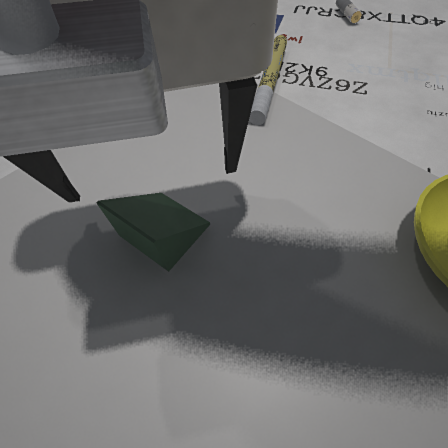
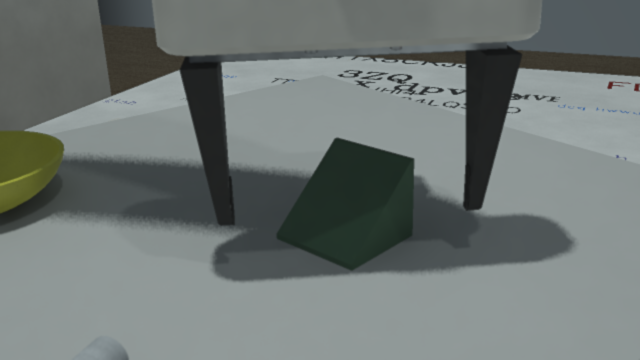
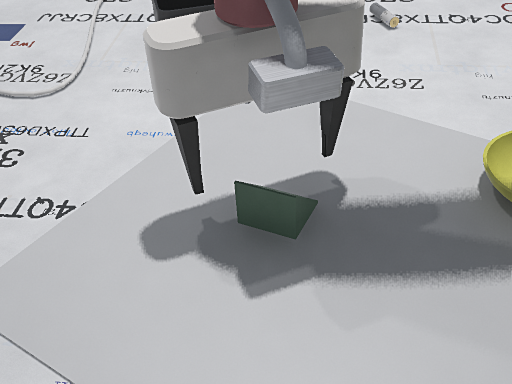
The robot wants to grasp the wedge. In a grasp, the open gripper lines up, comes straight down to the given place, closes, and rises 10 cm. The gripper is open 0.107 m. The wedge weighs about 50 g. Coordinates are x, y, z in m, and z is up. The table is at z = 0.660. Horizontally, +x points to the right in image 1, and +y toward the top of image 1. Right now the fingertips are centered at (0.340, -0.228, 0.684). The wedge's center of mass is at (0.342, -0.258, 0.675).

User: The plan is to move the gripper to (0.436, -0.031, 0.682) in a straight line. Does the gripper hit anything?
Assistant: No
